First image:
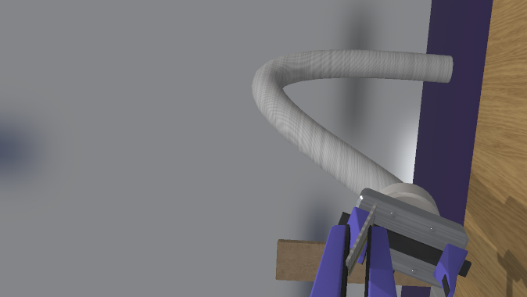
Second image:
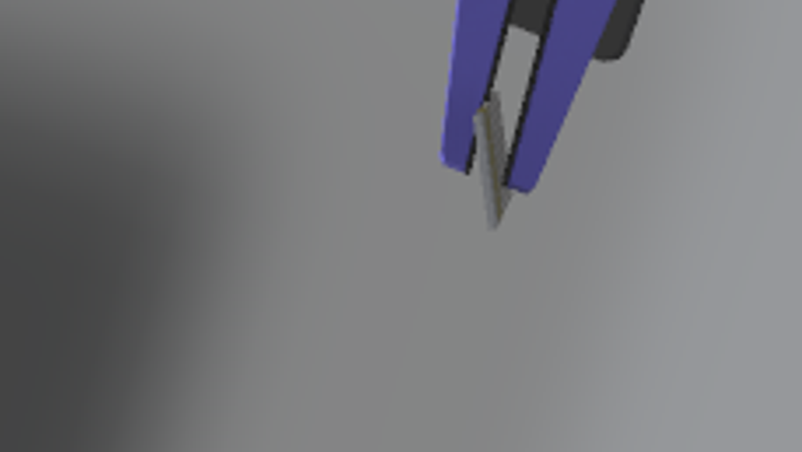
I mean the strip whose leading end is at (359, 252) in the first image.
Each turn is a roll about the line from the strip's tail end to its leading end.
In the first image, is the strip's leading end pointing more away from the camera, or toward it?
away

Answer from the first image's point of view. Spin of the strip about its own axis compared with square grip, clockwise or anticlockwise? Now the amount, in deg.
24° clockwise

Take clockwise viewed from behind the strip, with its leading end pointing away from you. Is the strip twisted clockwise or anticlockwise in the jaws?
clockwise
